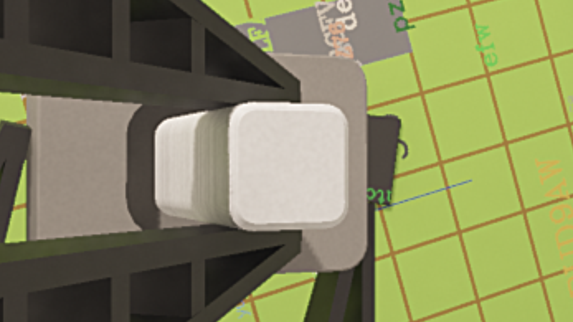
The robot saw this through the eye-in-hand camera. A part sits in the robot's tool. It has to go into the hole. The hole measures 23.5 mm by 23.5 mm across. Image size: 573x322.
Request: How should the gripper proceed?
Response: It's lined up and straight, so guide it straight in.

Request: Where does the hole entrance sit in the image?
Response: [198, 166]

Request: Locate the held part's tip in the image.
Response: [201, 166]

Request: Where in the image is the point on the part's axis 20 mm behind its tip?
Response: [237, 166]

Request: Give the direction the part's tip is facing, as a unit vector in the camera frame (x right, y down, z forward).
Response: [-0.42, 0.02, 0.91]

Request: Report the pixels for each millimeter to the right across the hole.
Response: 6.0

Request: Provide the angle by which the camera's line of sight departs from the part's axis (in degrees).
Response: 14

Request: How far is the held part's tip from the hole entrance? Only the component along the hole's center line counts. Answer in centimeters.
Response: Hard to tell when looking along the axis: about 0 to 0.9 cm. A look from the side would settle it.

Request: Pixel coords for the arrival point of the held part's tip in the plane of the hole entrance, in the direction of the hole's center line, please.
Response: [198, 166]

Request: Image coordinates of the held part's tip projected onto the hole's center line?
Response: [201, 166]
